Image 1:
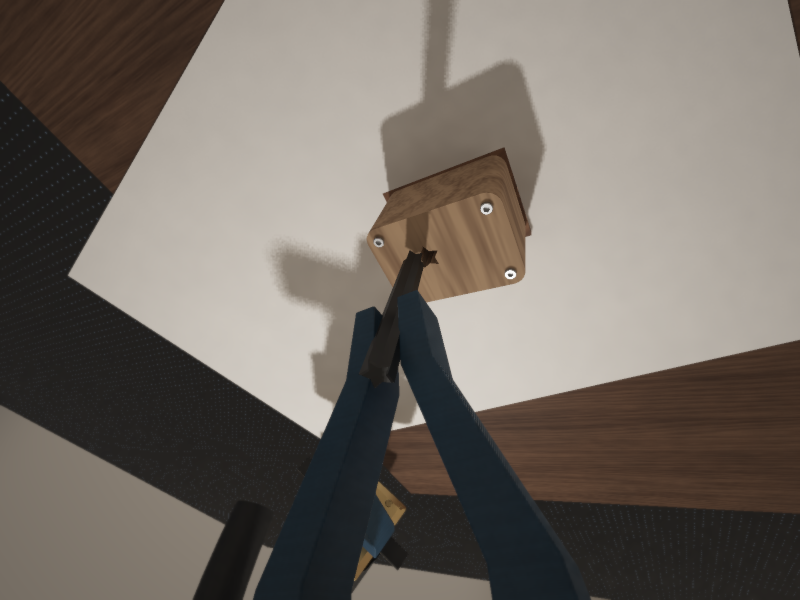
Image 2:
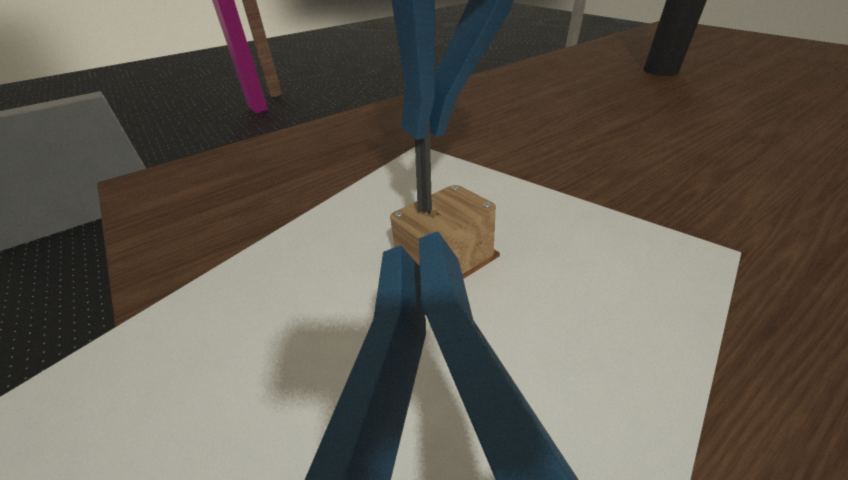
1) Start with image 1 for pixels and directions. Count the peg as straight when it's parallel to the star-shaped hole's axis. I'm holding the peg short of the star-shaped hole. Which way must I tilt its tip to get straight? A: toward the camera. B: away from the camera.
A
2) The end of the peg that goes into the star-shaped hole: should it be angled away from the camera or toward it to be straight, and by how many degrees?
Toward the camera, 15°
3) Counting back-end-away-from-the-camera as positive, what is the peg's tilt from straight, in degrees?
-15 degrees
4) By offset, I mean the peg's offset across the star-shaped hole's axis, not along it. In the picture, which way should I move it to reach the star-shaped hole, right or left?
right
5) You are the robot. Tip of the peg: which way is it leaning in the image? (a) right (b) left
b
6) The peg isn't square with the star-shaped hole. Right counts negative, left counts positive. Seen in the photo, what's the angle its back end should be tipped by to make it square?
2°
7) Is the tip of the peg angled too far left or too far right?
Too far left
